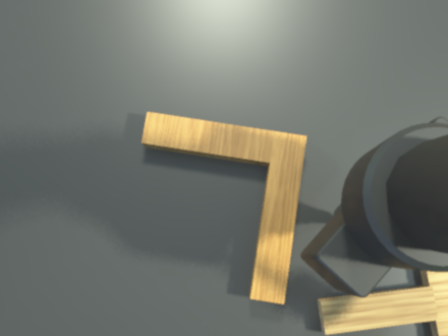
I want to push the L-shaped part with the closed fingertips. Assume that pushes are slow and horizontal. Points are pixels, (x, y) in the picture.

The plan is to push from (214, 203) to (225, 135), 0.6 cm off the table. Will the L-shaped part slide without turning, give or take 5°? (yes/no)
no
